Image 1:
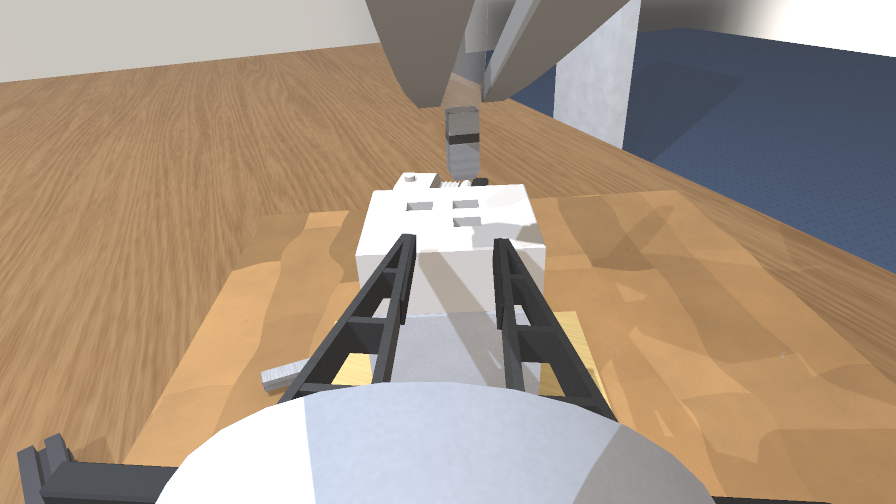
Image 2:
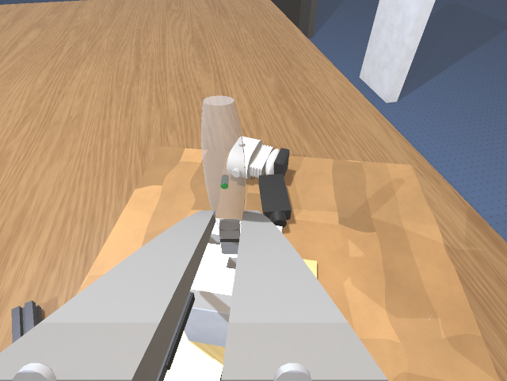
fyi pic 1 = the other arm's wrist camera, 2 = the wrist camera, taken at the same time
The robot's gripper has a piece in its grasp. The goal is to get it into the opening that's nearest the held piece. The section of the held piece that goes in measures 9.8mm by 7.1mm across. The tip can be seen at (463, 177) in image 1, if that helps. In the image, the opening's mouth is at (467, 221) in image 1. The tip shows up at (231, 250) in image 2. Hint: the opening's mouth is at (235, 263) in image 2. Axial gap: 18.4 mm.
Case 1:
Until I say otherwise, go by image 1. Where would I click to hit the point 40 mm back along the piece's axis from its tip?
(460, 52)
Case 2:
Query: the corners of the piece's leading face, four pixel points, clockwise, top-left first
(451, 175), (471, 173), (475, 178), (454, 181)
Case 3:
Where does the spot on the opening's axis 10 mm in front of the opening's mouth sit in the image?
(466, 196)
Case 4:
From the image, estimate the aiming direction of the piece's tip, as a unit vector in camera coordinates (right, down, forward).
[0.04, 0.86, 0.50]
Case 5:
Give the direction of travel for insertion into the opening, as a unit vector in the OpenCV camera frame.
[0.04, 0.86, 0.50]
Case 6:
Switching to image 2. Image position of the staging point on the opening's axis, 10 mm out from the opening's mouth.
(235, 254)
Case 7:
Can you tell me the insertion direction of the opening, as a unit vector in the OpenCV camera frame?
[0.00, 0.70, 0.71]
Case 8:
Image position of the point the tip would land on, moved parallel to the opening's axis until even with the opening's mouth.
(233, 267)
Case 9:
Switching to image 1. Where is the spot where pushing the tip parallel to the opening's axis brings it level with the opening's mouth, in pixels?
(464, 225)
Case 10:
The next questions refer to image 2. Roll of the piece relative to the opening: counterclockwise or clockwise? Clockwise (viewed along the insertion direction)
Counterclockwise
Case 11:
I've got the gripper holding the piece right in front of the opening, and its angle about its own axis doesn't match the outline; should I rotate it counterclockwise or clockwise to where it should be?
Rotate it 9° clockwise.
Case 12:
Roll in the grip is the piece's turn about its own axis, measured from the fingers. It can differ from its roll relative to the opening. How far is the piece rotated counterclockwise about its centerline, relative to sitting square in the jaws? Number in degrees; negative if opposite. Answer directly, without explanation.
0
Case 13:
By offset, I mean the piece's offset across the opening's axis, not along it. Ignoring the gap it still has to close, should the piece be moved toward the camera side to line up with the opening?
No
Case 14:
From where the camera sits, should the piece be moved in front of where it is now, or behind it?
behind
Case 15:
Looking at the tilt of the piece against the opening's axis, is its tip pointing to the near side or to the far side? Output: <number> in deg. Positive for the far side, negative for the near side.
0
